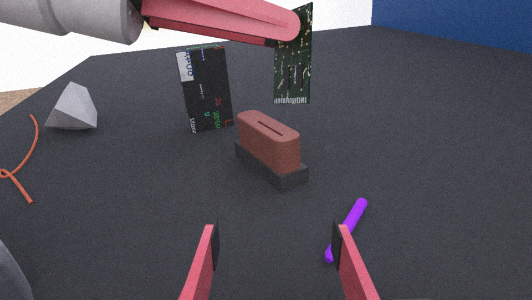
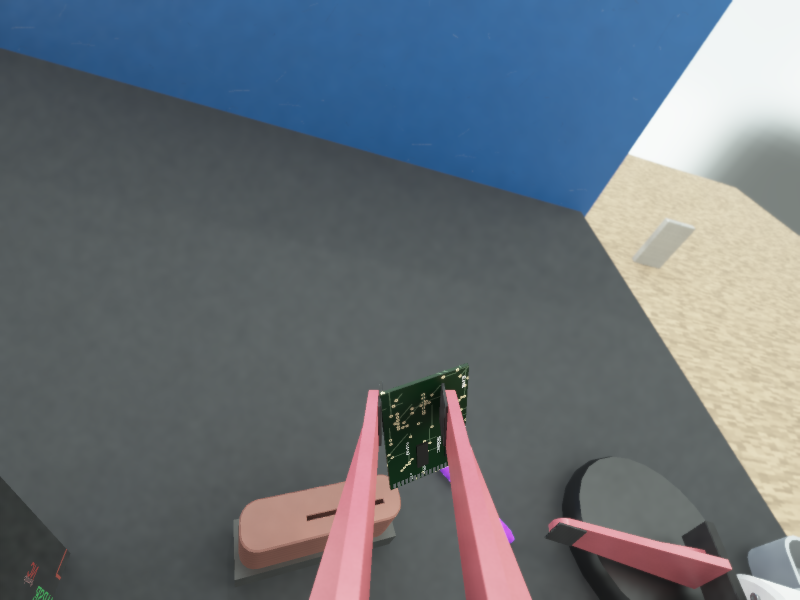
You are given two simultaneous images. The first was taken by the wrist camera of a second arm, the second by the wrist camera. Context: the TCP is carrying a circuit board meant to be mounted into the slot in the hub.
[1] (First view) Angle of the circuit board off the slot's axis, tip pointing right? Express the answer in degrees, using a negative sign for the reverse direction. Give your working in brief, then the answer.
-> Tip at [290, 103]
50 mm back along its center line: [292, 27]
If it were straight, that would be at [286, 26]
The difference has a component of 7.0 px right
At about 1.57 px/mm, that's 7.0 / 1.57 = 4.5 mm
Its top leans asin(4.5 / 50) = 5° that way, so its tip points left
=> -5
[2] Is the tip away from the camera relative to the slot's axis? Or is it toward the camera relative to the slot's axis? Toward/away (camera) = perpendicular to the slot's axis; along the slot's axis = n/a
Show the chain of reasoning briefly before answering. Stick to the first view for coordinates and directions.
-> The first view: tip at [290, 103], slot at [269, 127]
The second view: tip at [427, 473], slot at [346, 509]
Let g be the gap along the axis, d the offset away from the first view's camera, and s the offset to the right in the first view
s ≈ 16.3 mm
In the first view it looks 15.0 mm out along the axis: 0.92 g + 0.39 d - 0.01 s = 15.0
In the second view it looks 26.2 mm across the axis (right is positive): -0.99 d - 0.17 s = 26.2
Solving: g = 28.9 mm, d = -29.3 mm
=> Toward
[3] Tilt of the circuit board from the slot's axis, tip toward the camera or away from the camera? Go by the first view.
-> Toward
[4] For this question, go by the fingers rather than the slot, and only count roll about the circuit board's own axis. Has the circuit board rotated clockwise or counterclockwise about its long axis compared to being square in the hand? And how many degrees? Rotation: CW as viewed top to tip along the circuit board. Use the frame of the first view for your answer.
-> Counterclockwise, 23°
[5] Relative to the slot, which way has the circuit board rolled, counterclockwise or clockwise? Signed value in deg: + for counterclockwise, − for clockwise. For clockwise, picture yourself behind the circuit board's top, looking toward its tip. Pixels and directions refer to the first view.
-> 4
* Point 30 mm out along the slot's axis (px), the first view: [266, 91]
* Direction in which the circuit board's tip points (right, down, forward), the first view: [-0.02, 0.99, 0.11]
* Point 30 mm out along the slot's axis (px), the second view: [359, 484]
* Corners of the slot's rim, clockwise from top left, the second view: [306, 516], [383, 498], [384, 502], [307, 520]
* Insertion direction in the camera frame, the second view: [-0.27, 0.71, 0.65]
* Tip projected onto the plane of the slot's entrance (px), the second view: [409, 497]
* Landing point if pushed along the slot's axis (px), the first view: [291, 142]
